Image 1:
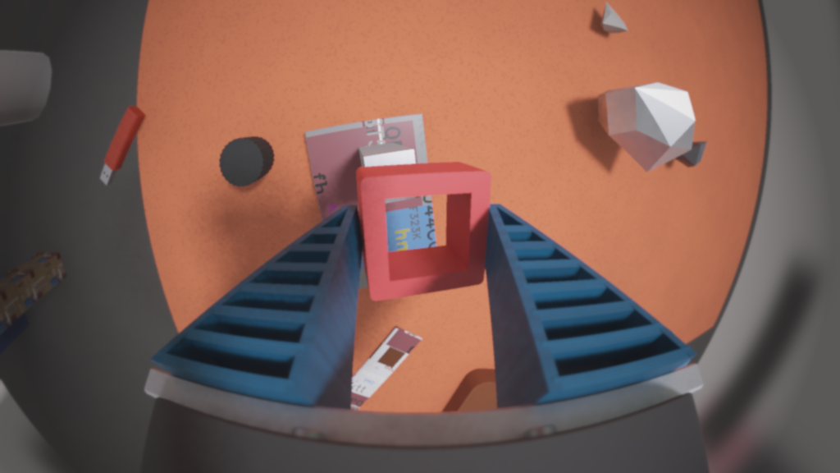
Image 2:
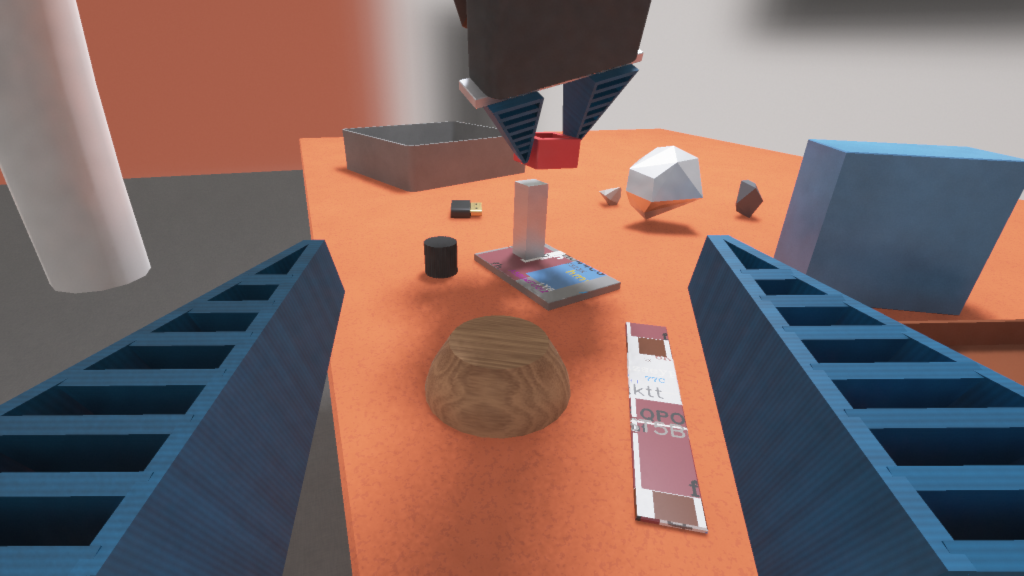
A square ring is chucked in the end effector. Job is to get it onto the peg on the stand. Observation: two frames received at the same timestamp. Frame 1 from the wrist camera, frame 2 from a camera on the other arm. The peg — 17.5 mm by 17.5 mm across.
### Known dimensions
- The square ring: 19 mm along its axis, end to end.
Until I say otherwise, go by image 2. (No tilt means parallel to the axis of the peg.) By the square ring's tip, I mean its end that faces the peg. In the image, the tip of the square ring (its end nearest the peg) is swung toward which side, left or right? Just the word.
left
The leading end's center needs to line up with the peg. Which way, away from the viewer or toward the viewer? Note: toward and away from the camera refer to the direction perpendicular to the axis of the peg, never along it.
away
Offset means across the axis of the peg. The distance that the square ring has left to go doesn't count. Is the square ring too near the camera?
Yes
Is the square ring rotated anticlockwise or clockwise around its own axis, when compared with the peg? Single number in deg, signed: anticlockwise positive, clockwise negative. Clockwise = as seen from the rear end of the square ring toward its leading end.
-5.8
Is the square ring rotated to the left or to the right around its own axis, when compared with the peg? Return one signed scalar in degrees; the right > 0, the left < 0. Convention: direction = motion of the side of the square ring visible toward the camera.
-5.8
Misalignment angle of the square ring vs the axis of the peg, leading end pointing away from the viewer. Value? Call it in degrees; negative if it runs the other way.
-0.4
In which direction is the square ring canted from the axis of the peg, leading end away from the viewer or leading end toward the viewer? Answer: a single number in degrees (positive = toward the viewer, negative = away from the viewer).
0.4
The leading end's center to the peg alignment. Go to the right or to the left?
left
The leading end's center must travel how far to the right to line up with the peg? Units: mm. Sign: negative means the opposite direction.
-8.6
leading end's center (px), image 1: (412, 216)
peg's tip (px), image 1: (392, 177)
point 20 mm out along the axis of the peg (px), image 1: (402, 188)
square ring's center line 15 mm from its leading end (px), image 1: (426, 232)
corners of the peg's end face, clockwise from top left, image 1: (363, 157), (413, 149), (419, 197), (371, 205)
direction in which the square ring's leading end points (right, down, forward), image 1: [-0.26, -0.35, 0.90]
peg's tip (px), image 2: (531, 182)
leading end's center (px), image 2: (544, 163)
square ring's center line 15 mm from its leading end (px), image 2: (547, 141)
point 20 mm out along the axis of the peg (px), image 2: (532, 154)
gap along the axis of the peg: 14.8 mm
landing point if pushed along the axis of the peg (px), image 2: (543, 185)
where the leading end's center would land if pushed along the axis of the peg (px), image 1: (404, 204)
